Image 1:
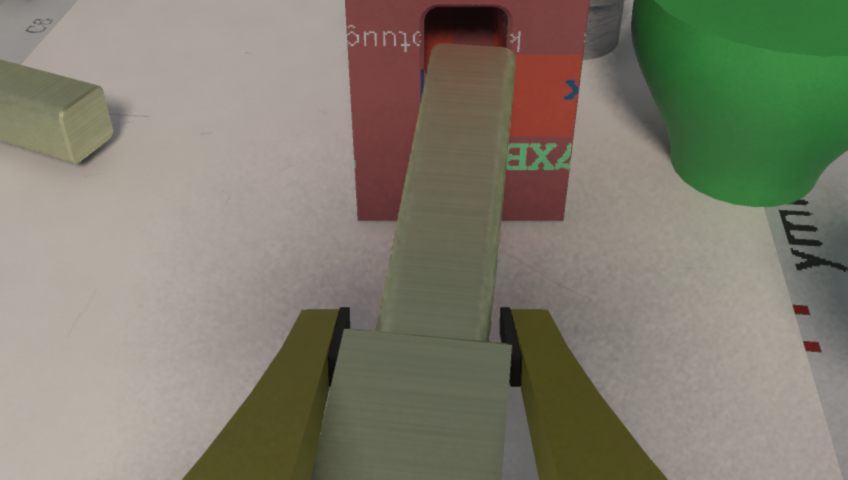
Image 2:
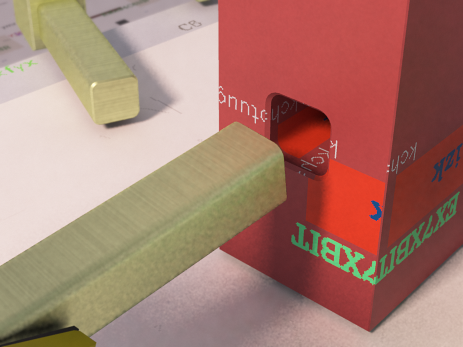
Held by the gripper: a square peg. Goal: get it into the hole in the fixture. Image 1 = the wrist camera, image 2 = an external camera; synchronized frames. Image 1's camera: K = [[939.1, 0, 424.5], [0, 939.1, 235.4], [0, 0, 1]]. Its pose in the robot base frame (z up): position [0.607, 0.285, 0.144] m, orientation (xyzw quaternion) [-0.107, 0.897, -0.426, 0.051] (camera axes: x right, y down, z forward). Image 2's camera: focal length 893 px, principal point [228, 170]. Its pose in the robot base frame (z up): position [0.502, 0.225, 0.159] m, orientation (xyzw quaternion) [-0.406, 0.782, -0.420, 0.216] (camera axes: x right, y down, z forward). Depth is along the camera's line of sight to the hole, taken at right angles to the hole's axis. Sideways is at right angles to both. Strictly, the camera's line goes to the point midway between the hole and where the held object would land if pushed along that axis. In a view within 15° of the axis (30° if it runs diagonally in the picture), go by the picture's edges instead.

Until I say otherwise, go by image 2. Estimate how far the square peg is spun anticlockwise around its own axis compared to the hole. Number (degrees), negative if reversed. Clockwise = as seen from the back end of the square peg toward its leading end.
0
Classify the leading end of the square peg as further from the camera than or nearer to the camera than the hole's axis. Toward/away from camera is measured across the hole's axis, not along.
nearer
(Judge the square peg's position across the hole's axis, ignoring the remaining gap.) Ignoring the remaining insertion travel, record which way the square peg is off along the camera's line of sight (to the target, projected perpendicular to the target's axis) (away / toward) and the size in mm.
Toward, 1.2 mm
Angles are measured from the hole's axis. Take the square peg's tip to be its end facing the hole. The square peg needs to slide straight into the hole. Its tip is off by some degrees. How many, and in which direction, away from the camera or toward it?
11 degrees, toward the camera.
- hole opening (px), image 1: [465, 47]
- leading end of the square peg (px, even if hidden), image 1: [472, 78]
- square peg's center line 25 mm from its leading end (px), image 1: [460, 162]
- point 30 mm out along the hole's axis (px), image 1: [470, 123]
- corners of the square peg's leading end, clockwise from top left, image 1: [434, 43], [513, 48], [509, 110], [434, 105]
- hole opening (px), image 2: [296, 137]
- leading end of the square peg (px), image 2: [261, 160]
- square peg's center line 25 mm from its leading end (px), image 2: [176, 216]
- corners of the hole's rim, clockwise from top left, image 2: [268, 92], [329, 117], [324, 181], [266, 155]
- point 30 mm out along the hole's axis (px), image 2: [211, 191]
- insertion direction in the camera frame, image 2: [0.66, -0.41, 0.63]
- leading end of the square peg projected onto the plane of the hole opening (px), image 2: [299, 135]
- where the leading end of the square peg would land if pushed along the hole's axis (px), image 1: [469, 43]
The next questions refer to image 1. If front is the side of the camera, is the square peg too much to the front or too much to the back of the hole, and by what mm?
Too much to the front, 0.7 mm.
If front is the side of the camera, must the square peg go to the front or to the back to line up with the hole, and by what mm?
To the back, 0.7 mm.
